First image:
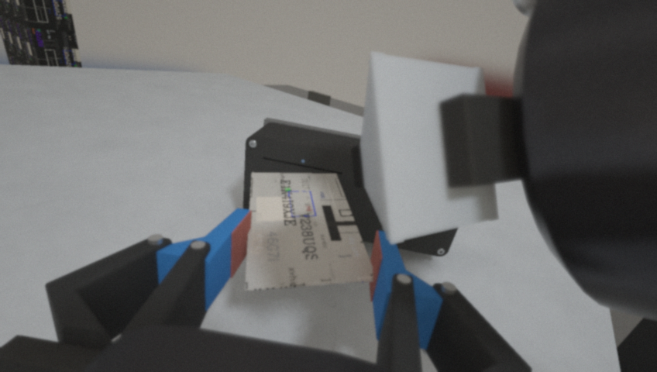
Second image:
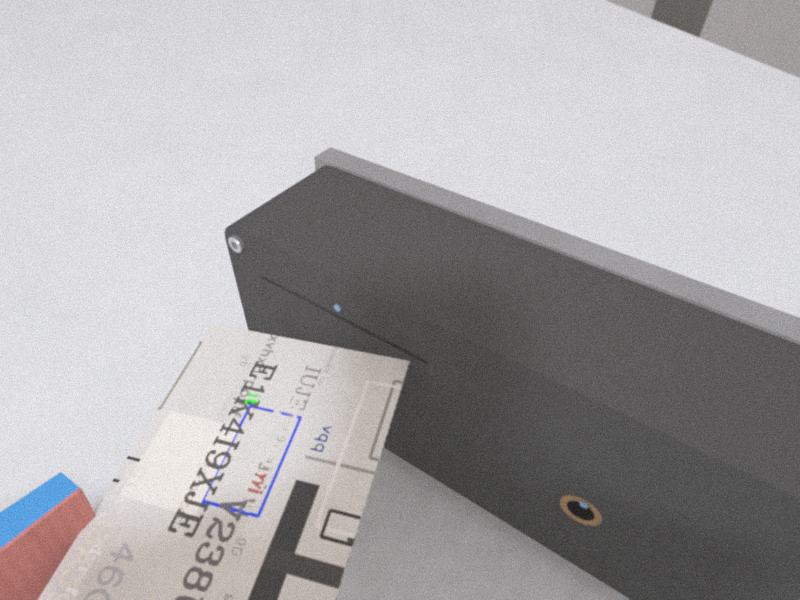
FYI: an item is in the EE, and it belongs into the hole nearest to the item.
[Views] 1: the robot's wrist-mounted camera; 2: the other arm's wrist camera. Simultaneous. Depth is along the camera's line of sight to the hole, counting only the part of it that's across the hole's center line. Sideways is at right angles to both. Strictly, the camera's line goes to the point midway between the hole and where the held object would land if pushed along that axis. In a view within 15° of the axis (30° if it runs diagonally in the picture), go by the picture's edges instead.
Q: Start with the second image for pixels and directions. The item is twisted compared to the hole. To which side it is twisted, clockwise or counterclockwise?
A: Counterclockwise
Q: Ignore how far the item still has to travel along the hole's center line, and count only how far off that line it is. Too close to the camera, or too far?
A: Too far.
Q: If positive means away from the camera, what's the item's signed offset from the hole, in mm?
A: +3 mm
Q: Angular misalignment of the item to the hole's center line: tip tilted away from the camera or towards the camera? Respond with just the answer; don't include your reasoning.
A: away
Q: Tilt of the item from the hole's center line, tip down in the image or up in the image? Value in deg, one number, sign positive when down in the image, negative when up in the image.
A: -19.4
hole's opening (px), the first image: [302, 165]
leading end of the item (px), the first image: [295, 173]
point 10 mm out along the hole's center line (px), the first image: [299, 171]
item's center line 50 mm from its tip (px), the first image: [304, 225]
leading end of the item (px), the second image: [306, 341]
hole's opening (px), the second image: [338, 316]
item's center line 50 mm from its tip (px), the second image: [211, 544]
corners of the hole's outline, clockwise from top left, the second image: [264, 276], [423, 359], [423, 362], [265, 280]
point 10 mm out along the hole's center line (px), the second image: [313, 340]
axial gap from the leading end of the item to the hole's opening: 10 mm
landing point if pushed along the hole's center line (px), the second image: [331, 318]
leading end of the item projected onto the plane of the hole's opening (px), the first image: [298, 167]
